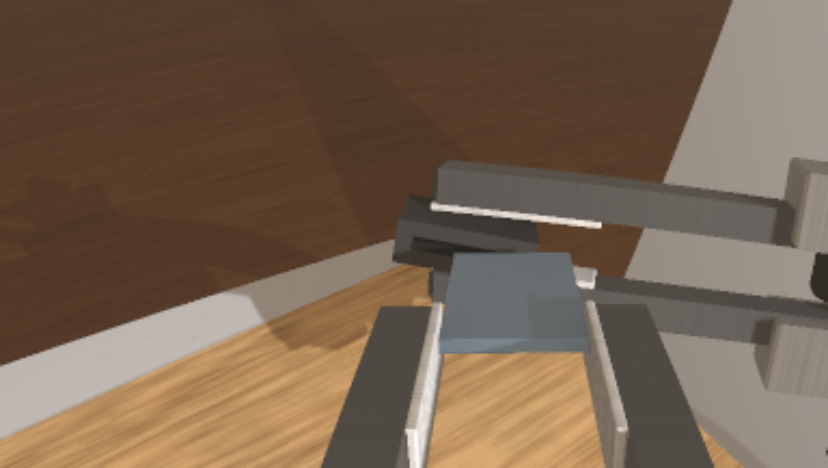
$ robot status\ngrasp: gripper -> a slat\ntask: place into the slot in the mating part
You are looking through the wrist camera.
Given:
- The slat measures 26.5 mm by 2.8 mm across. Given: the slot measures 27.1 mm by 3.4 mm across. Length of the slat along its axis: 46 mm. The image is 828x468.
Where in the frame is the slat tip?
(512, 258)
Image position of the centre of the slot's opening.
(464, 252)
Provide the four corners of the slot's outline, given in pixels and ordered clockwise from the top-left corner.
(411, 236), (519, 256), (517, 268), (409, 249)
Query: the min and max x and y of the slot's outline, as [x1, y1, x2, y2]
[409, 236, 519, 268]
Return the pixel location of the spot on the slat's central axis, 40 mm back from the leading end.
(513, 331)
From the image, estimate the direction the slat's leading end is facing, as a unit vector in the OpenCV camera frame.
[0.03, -0.38, 0.92]
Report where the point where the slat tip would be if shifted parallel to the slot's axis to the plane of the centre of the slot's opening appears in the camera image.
(511, 242)
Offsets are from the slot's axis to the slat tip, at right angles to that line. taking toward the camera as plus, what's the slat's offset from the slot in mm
+4 mm
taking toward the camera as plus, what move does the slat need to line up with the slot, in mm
-4 mm
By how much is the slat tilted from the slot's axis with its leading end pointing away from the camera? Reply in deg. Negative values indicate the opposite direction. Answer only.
0
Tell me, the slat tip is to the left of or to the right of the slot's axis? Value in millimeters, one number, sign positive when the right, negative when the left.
11
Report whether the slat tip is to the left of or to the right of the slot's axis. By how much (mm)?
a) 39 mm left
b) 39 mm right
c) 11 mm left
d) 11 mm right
d
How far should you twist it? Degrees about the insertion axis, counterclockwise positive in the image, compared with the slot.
-11
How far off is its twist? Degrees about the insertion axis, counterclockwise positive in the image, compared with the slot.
+11
